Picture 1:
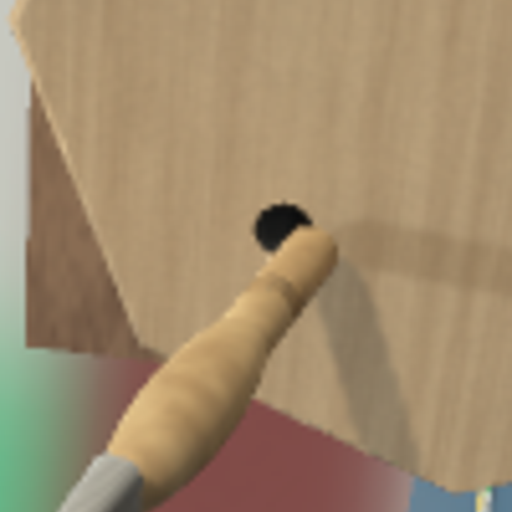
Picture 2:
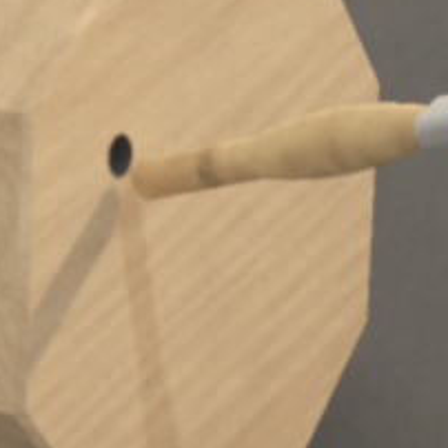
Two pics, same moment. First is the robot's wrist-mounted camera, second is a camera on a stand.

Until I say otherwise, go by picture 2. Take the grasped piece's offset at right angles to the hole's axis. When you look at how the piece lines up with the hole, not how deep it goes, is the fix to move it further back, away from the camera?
No
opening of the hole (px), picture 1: x=283, y=230
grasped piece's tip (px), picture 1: x=314, y=249
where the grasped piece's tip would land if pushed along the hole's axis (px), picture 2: x=124, y=178
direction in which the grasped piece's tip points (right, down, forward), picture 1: [0.42, -0.49, 0.76]
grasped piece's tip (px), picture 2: x=143, y=180
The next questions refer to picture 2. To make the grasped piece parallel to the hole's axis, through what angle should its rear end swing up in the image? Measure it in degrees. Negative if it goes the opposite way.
-14
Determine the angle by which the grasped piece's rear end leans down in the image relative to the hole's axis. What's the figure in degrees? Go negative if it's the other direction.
-14
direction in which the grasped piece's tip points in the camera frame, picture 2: [-0.87, 0.12, 0.48]
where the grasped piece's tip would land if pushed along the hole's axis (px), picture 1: x=316, y=234
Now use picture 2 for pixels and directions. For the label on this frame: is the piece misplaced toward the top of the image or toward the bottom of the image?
Bottom
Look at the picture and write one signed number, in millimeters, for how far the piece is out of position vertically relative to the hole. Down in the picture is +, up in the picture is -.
+2 mm
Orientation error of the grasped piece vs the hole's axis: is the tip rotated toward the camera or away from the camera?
away
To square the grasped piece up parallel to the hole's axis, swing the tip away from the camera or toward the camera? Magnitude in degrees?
toward, 8°
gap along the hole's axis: 2 mm
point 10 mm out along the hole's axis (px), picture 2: x=211, y=167
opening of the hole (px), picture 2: x=120, y=155
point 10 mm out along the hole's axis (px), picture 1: x=273, y=301
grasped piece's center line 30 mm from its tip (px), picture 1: x=140, y=471
